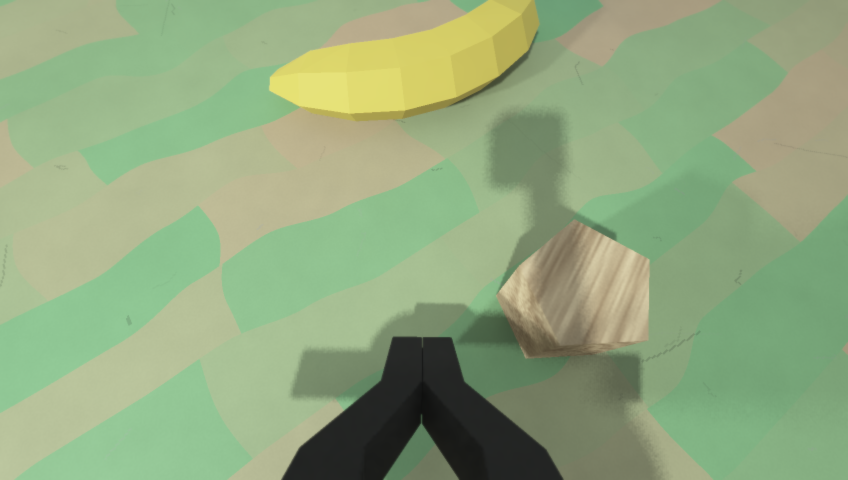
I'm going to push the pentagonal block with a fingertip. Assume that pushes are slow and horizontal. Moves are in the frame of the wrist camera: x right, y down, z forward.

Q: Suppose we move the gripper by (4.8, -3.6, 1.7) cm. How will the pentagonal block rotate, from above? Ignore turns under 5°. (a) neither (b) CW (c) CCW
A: b
